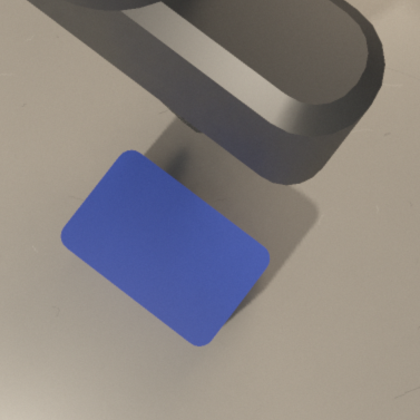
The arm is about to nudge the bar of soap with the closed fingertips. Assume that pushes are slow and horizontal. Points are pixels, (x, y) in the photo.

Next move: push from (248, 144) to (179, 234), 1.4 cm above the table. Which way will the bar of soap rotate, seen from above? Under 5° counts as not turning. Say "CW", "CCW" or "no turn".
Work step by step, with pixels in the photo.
In the photo, it goes mostly down.
The center of mass is at (169, 248).
The push's line passes through the center of mass.
Pushing down, through the center of mass, slides it with almost no turn.
Answer: no turn
